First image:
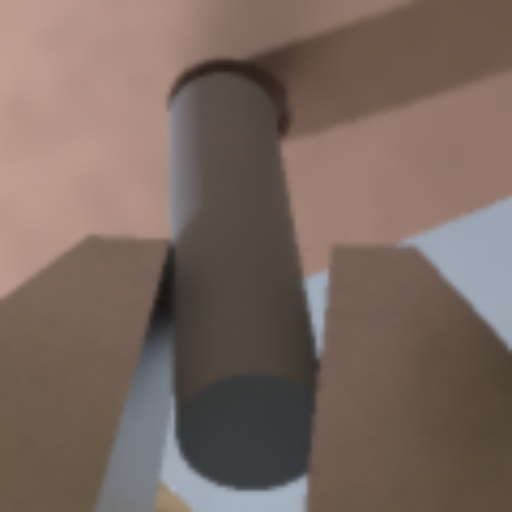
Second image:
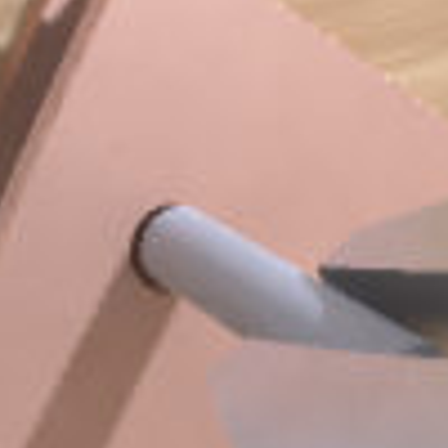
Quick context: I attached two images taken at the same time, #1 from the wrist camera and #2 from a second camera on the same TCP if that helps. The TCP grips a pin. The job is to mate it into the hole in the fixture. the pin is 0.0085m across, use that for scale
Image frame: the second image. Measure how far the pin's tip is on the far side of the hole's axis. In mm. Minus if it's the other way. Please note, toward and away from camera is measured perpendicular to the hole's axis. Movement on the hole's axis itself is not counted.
0

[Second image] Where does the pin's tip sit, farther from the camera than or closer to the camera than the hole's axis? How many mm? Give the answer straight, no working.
0 mm

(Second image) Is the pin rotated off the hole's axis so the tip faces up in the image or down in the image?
Up

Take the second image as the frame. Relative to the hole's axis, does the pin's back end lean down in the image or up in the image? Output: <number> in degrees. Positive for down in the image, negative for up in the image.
13

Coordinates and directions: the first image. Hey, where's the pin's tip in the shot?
[222, 121]

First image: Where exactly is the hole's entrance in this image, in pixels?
[230, 109]

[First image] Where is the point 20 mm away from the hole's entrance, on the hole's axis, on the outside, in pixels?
[196, 272]

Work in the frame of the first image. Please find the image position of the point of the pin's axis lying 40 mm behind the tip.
[253, 431]

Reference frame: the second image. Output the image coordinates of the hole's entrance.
[169, 250]

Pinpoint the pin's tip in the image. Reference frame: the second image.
[176, 245]

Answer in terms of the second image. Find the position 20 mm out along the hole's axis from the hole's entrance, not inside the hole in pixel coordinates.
[280, 267]

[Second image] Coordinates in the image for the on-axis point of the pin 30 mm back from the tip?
[339, 347]

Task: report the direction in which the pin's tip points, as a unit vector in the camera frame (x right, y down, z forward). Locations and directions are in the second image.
[-0.57, -0.30, 0.76]

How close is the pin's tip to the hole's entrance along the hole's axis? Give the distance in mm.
1 mm

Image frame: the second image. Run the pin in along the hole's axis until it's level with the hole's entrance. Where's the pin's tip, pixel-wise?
[170, 244]

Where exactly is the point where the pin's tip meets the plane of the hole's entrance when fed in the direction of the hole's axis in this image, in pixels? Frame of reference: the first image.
[223, 113]
